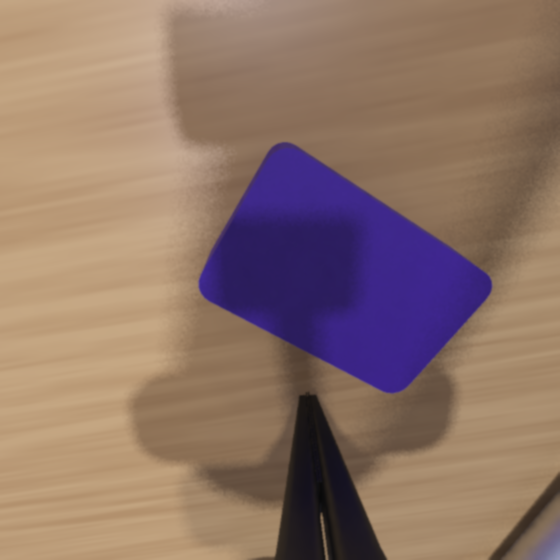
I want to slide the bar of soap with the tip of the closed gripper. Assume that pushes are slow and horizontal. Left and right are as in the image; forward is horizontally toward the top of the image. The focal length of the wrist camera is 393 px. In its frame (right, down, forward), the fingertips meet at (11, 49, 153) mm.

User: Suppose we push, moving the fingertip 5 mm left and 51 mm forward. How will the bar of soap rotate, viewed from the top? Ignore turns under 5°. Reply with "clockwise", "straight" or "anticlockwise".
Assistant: clockwise

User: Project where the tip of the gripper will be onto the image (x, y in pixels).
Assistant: (296, 288)

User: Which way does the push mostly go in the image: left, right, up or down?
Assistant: up

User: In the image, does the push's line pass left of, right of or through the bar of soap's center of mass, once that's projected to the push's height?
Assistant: Left of it

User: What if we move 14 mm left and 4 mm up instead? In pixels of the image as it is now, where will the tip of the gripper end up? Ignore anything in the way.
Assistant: (272, 414)

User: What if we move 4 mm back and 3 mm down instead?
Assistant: (306, 408)
